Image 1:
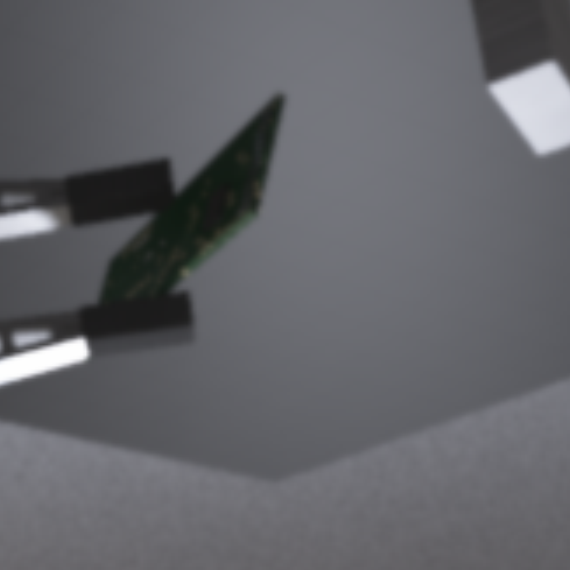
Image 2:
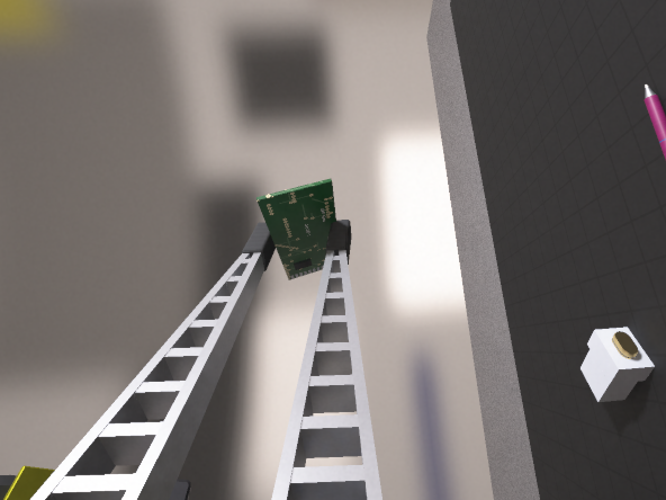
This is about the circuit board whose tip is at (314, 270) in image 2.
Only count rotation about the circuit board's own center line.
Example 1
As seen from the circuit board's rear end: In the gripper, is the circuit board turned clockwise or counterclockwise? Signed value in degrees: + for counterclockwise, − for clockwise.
+19.0
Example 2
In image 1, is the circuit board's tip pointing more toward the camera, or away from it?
Toward
